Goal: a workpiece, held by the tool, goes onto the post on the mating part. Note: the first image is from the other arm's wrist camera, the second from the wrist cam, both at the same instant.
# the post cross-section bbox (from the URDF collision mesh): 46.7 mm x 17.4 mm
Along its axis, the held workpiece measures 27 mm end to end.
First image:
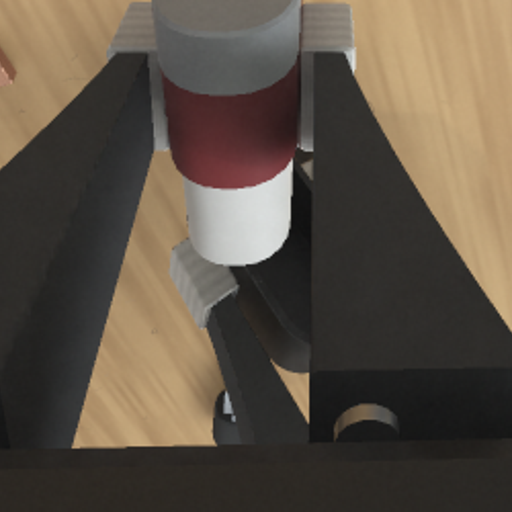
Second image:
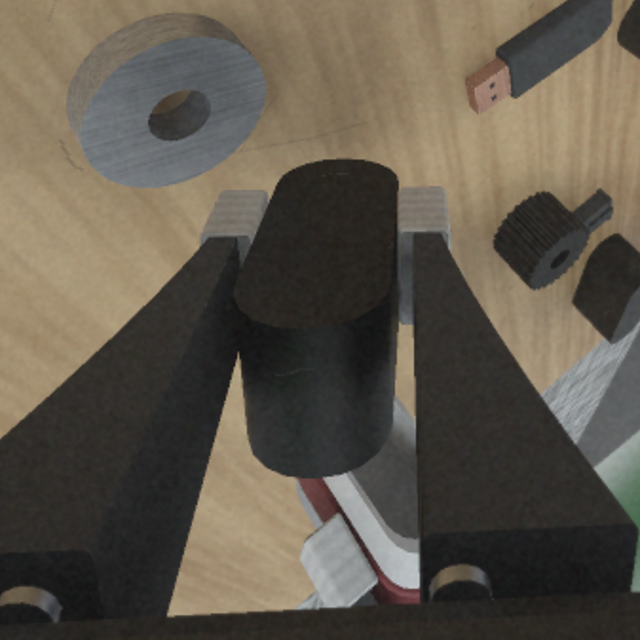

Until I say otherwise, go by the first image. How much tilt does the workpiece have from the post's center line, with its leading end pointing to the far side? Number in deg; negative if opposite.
-19.3
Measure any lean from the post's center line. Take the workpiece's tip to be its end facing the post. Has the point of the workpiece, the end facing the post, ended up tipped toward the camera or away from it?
Toward the camera
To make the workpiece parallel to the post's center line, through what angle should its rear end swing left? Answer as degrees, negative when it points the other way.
-7.6
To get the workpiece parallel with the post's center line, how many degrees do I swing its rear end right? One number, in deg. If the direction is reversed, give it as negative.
7.6
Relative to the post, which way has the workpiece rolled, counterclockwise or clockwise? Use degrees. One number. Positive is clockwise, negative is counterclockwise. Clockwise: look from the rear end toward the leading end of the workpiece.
39.3
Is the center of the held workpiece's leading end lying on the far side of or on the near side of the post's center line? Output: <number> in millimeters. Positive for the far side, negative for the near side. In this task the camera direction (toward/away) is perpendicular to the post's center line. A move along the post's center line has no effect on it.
5.9
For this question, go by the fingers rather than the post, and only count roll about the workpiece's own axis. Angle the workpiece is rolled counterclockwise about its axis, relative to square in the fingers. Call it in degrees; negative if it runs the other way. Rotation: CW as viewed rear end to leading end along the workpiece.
-2.1
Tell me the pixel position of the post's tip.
(247, 154)
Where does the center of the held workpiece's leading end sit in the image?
(282, 225)
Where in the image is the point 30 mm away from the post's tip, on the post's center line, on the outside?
(252, 253)
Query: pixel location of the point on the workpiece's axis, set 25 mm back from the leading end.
(268, 260)
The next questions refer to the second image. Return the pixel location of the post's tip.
(376, 439)
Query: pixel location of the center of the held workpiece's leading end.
(333, 356)
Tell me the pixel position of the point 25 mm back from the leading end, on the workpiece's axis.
(327, 234)
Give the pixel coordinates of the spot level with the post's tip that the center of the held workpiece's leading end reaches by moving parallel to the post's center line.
(334, 432)
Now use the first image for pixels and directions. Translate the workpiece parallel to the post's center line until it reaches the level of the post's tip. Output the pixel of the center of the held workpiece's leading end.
(280, 128)
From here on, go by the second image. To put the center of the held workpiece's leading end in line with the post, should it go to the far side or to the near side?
near side
